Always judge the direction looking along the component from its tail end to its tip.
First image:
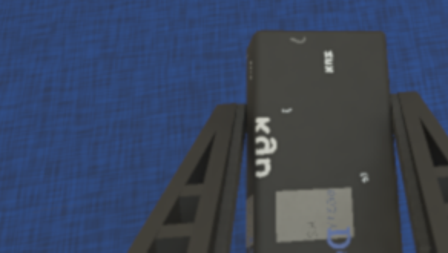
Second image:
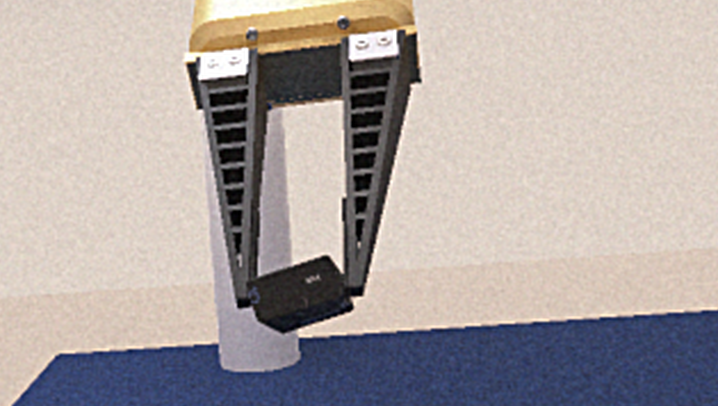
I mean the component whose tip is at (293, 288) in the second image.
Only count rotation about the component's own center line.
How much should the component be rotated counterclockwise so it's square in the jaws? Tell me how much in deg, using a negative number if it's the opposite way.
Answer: +12

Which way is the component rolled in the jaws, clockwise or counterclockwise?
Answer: clockwise
